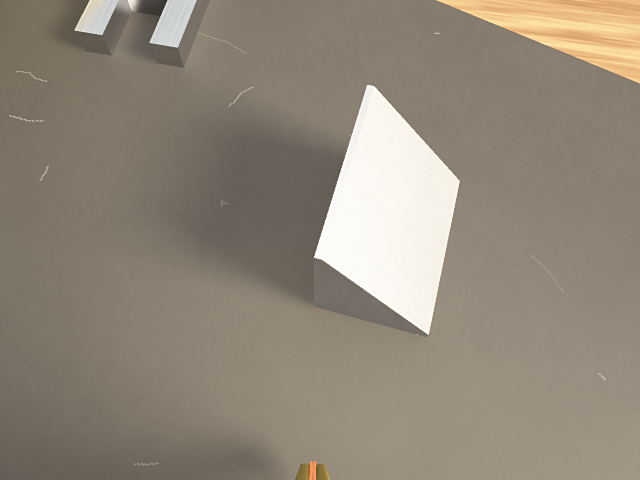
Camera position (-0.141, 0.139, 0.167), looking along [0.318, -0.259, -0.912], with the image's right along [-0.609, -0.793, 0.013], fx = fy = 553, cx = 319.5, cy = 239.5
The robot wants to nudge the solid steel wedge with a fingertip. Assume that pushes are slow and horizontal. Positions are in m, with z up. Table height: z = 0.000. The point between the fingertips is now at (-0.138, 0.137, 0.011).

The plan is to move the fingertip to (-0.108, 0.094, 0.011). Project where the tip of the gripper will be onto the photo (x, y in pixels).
(367, 293)

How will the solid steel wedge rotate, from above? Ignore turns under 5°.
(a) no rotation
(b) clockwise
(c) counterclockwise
a

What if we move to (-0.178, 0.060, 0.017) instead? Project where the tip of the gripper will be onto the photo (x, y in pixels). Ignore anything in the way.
(637, 410)
